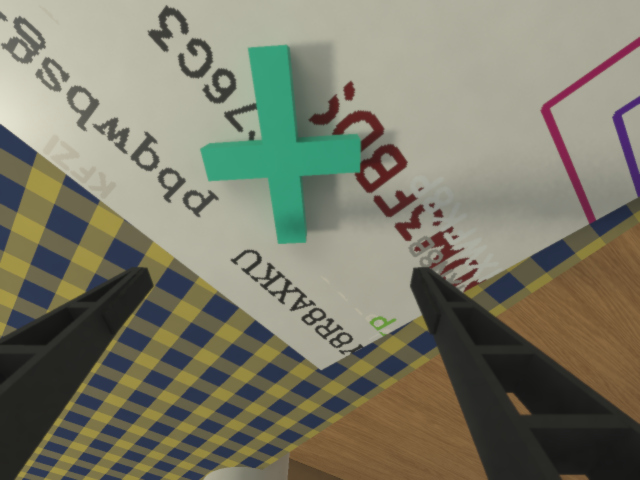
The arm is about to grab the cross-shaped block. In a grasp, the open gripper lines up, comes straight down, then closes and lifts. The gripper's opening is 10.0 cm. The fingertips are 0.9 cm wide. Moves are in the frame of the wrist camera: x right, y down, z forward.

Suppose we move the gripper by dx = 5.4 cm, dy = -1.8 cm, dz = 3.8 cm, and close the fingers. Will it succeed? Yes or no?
No

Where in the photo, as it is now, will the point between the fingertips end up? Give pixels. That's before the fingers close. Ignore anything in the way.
(395, 232)

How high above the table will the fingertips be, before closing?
0.7 cm

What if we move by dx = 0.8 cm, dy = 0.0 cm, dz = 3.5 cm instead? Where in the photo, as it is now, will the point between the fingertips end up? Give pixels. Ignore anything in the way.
(305, 267)

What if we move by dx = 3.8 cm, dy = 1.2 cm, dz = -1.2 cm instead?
(386, 316)

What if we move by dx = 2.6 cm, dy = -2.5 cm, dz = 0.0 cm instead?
(348, 211)

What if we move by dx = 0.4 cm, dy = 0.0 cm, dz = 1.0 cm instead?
(294, 273)
